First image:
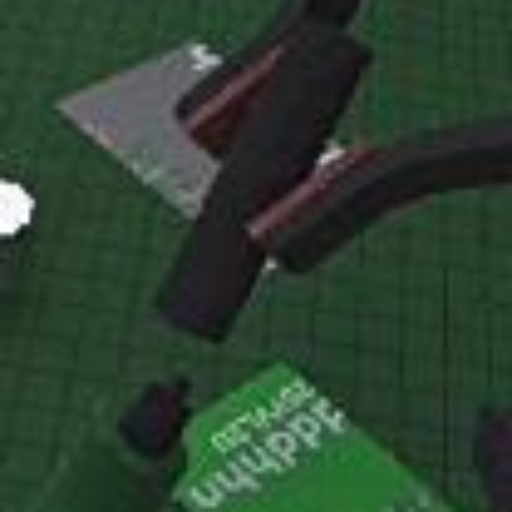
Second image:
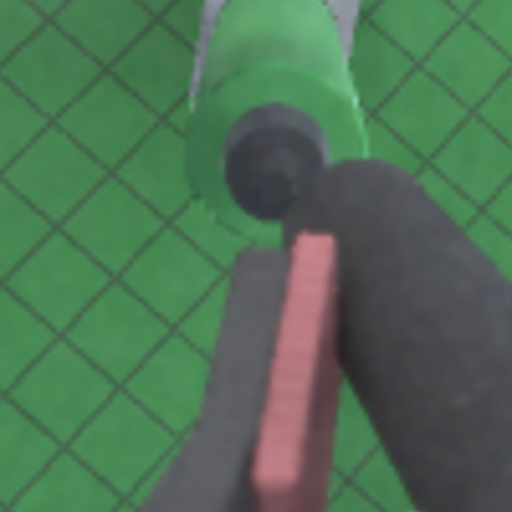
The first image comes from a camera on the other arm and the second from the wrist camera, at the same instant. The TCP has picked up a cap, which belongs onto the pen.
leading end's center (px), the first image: (189, 320)
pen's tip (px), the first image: (183, 381)
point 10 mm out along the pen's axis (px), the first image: (215, 335)
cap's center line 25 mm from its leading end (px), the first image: (258, 185)
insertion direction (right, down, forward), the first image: [-0.50, 0.73, 0.47]
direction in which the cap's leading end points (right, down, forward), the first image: [-0.42, 0.84, 0.35]
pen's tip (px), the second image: (276, 188)
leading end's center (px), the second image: (358, 232)
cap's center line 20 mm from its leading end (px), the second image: (420, 319)
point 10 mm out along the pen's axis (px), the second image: (276, 219)
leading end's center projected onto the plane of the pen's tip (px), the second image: (353, 210)
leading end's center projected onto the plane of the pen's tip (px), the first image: (168, 351)
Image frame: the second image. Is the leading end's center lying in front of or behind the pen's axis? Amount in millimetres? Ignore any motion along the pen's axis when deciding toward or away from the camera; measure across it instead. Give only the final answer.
behind, 2.7 mm
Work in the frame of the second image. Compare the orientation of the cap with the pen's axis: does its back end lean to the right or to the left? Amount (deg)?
right, 9.4°
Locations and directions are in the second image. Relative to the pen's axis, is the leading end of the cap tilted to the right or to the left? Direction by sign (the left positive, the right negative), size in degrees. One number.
9.4
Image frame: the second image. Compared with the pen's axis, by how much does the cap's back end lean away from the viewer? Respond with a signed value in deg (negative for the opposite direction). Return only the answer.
3.1
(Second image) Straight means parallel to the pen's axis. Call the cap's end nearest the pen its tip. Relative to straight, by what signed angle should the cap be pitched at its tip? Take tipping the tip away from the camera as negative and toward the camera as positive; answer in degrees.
-3.1°
